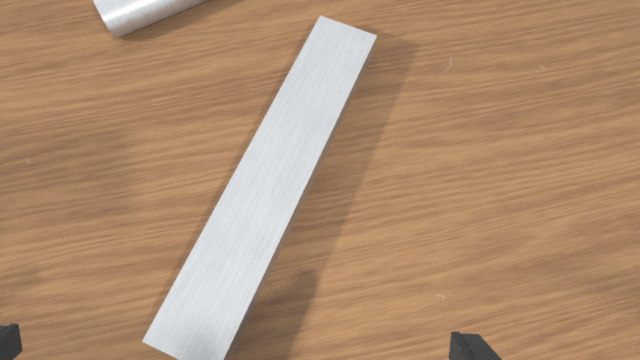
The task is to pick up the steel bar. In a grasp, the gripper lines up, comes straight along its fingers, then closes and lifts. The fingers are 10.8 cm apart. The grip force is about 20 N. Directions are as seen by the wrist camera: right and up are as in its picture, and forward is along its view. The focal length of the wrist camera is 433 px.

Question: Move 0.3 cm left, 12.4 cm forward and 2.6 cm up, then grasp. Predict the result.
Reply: It swings in the fingers, since they grip too far from its center of mass.

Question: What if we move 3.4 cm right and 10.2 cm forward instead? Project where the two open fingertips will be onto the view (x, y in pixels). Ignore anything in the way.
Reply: (235, 260) and (456, 265)

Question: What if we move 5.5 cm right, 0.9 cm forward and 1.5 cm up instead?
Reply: (247, 269) and (639, 277)

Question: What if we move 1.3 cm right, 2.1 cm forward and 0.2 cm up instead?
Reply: (114, 304) and (472, 310)

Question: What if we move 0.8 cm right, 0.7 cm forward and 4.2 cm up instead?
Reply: (71, 171) and (471, 179)

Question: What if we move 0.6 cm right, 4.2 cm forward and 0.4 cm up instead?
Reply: (120, 283) and (430, 288)
